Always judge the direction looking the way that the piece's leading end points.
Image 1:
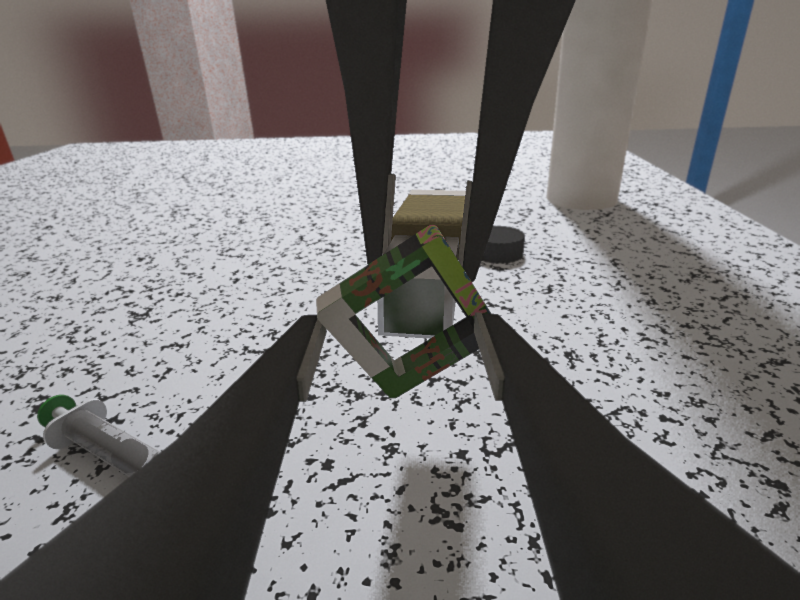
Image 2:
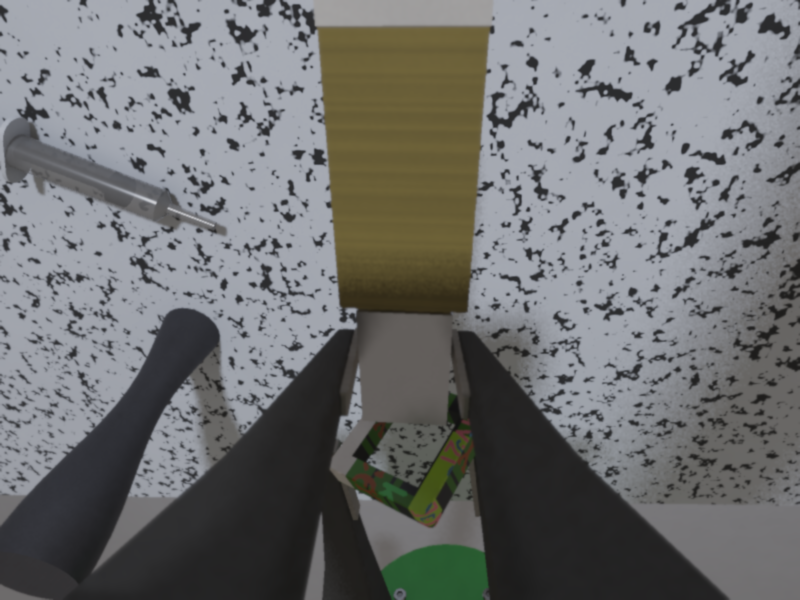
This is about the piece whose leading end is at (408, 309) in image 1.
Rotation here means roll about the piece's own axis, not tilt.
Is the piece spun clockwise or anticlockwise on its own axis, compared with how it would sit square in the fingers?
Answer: Anticlockwise
